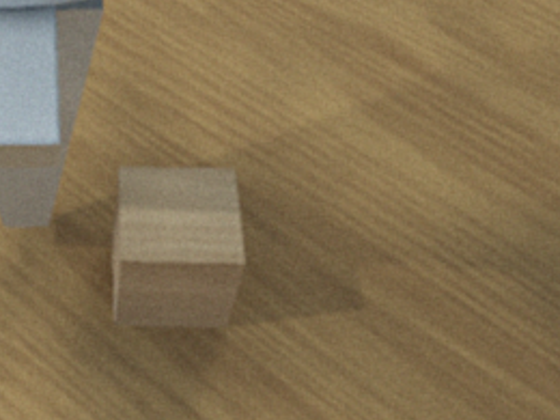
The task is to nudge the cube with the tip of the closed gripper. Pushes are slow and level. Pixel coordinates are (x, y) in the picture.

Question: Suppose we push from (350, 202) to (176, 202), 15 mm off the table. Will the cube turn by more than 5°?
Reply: Yes.
